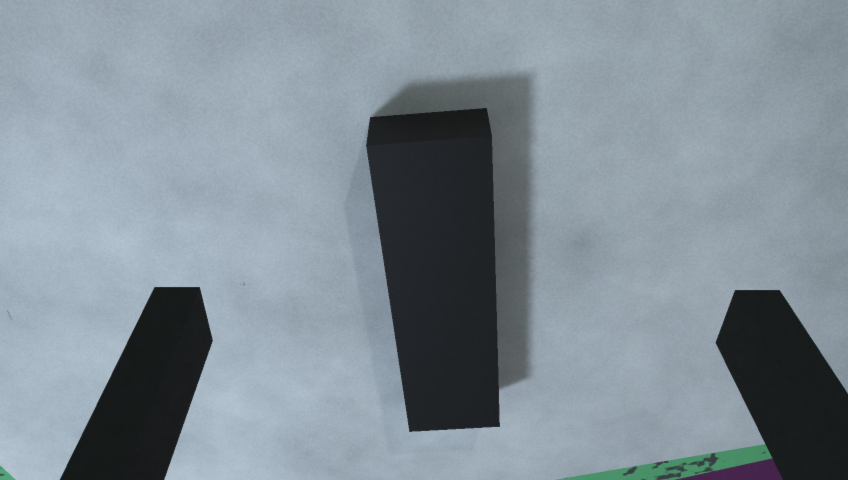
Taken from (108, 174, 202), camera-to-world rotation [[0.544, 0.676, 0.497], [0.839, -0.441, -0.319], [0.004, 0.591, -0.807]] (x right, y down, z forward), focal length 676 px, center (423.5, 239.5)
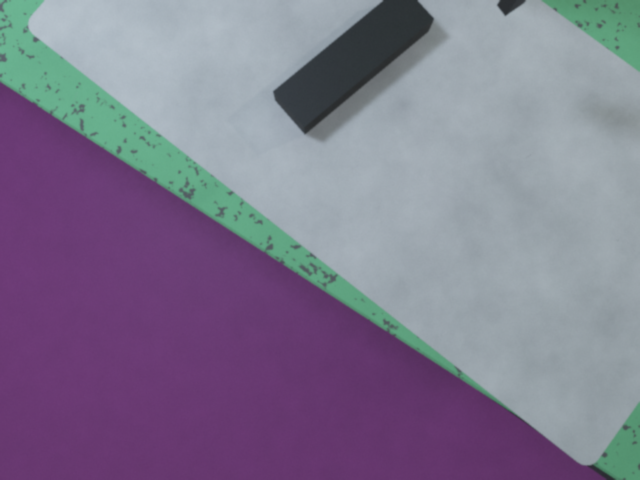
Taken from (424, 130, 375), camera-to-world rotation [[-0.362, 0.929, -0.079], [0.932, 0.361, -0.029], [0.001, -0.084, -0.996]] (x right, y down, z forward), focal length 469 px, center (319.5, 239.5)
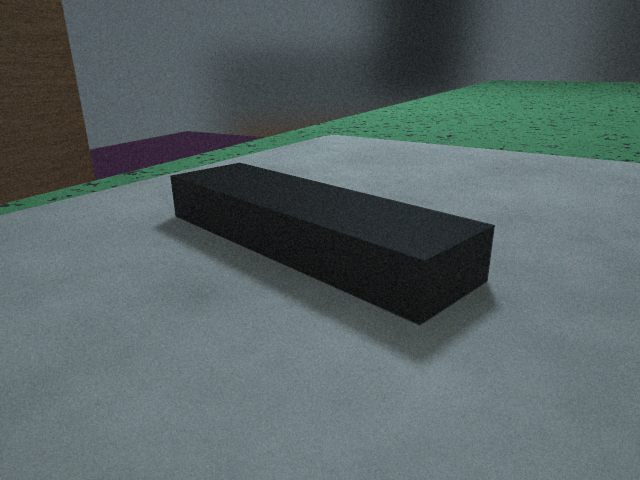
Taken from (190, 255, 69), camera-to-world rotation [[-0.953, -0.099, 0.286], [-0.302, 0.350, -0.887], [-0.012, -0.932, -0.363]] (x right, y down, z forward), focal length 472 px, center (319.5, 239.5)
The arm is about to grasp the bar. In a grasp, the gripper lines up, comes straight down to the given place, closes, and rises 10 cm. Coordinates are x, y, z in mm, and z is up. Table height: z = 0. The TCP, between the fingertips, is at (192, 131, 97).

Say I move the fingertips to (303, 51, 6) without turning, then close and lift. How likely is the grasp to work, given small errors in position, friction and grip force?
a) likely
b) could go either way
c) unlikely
a
